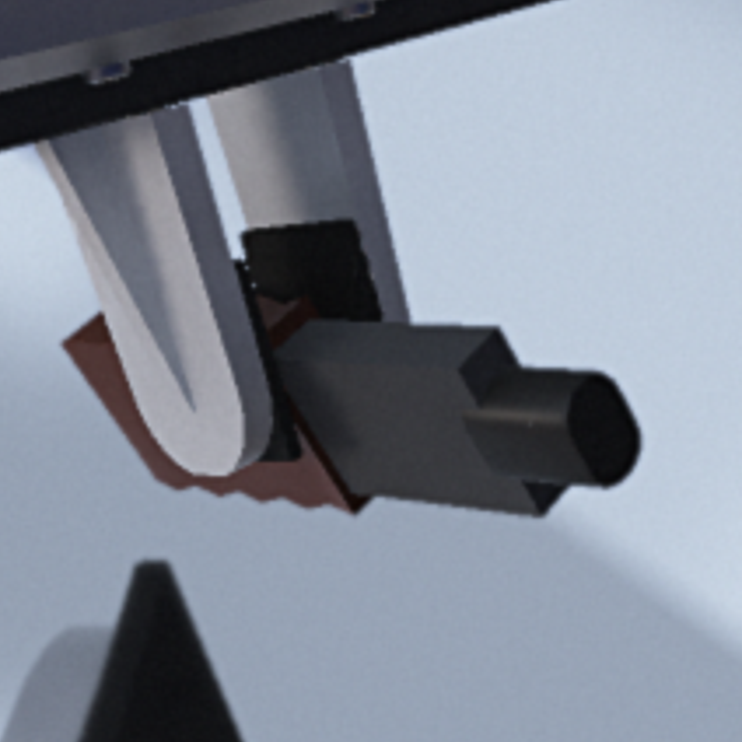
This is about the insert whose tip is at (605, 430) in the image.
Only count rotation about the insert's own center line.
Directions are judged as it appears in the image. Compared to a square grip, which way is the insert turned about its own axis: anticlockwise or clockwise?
anticlockwise
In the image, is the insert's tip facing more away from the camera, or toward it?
toward
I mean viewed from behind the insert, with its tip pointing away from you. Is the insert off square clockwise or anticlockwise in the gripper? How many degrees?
18.5 degrees clockwise
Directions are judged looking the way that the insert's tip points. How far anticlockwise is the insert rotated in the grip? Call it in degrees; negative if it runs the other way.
-18.5
